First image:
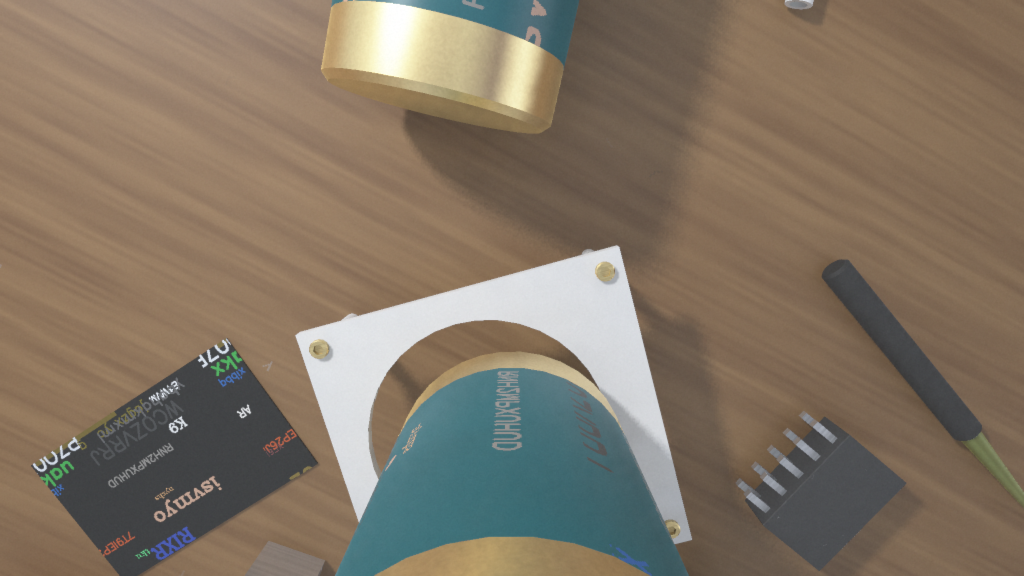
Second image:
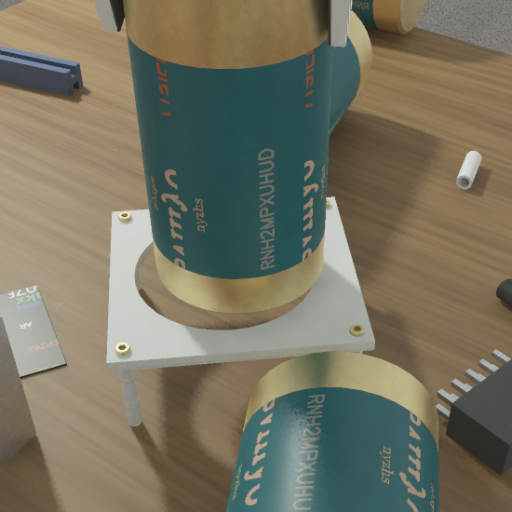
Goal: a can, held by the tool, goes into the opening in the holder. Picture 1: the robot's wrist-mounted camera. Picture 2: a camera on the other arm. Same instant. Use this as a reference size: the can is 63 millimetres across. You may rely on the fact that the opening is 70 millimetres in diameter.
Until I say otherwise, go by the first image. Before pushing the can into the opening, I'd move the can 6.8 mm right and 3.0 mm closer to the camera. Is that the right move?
Not yet. That move goes the wrong way. Move the can 6.8 mm left and 3.0 mm closer to the camera. Then guide it straight in.
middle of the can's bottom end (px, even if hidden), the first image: [511, 458]
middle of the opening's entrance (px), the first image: [488, 438]
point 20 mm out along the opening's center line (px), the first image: [486, 468]
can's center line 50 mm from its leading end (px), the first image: [511, 564]
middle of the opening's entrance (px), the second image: [225, 269]
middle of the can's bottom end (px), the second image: [240, 262]
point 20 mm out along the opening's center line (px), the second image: [222, 226]
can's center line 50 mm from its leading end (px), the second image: [235, 145]
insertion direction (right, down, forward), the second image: [0.00, 0.72, 0.70]
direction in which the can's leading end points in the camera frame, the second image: [0.00, 0.72, 0.70]
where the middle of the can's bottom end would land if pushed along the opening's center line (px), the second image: [240, 276]
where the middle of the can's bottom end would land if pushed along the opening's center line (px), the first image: [511, 448]

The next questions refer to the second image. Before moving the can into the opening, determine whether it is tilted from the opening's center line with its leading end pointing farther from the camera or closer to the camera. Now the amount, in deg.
0 degrees
